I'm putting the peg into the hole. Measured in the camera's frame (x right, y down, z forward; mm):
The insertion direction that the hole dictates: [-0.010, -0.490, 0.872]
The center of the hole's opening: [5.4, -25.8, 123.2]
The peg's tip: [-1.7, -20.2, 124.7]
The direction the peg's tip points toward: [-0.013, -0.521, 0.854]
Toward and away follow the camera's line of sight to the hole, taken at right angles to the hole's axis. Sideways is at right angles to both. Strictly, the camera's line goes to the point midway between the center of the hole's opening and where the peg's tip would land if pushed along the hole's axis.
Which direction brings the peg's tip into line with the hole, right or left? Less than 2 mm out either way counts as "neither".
right
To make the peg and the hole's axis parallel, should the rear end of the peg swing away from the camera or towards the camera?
towards
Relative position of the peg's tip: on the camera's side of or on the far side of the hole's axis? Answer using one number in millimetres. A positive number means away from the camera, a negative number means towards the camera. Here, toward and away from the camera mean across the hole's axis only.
5
